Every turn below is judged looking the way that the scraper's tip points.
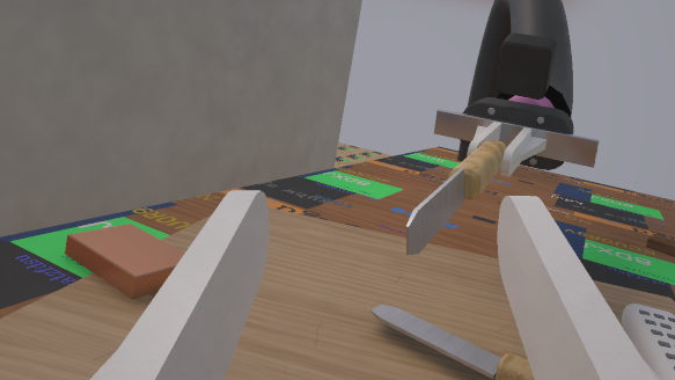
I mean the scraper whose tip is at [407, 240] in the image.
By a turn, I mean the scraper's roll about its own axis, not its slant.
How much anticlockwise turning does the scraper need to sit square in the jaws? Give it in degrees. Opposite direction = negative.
8
